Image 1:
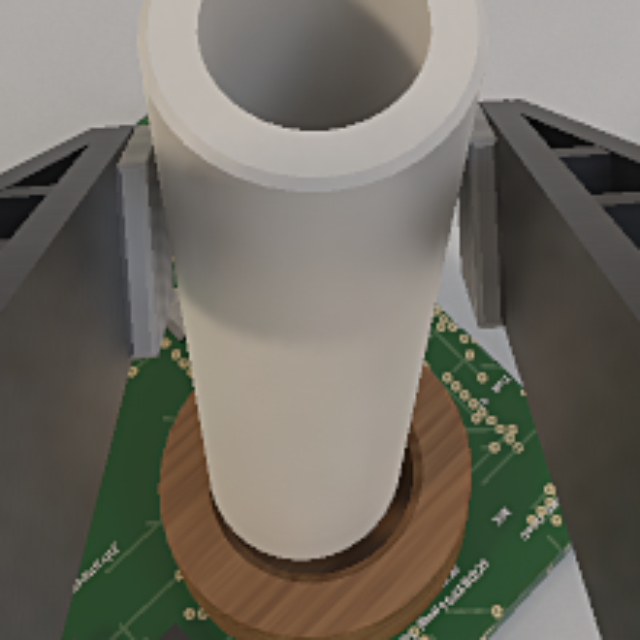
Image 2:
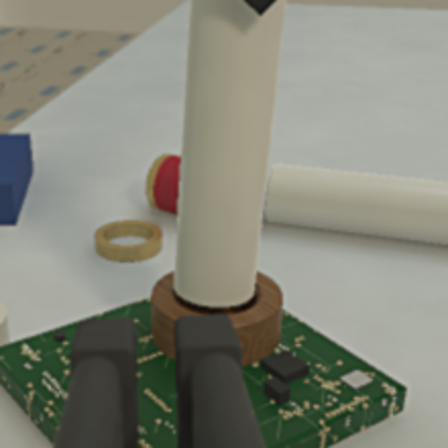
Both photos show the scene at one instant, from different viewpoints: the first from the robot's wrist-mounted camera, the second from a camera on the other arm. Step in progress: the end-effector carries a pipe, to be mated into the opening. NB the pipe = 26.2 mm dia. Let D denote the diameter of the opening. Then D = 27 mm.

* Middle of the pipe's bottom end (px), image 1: (305, 460)
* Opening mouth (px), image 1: (316, 472)
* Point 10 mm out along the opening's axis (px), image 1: (314, 450)
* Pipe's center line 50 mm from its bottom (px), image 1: (308, 346)
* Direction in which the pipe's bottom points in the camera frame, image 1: [-0.12, 0.52, 0.85]
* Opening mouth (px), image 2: (216, 292)
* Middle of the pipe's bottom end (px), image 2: (213, 287)
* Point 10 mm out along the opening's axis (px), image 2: (217, 265)
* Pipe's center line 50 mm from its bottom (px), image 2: (226, 136)
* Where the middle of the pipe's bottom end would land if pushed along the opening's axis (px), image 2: (213, 294)
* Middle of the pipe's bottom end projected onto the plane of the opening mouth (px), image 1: (306, 466)

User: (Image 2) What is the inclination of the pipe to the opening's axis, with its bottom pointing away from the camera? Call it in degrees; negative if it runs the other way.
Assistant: -2

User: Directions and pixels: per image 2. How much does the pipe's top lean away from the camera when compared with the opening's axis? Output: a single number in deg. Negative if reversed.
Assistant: 2

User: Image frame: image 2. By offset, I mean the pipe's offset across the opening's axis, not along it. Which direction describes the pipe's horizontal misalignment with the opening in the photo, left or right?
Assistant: Left

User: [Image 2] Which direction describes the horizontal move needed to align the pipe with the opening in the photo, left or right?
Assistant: Right

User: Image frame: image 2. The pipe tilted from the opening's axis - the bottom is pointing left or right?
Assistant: Left

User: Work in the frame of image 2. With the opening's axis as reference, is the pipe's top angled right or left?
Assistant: Right

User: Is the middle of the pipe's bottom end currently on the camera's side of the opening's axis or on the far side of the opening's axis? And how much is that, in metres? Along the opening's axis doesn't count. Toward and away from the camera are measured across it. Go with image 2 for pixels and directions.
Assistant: Camera's side, 0.0014 m

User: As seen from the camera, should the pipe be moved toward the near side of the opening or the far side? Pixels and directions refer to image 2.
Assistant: far
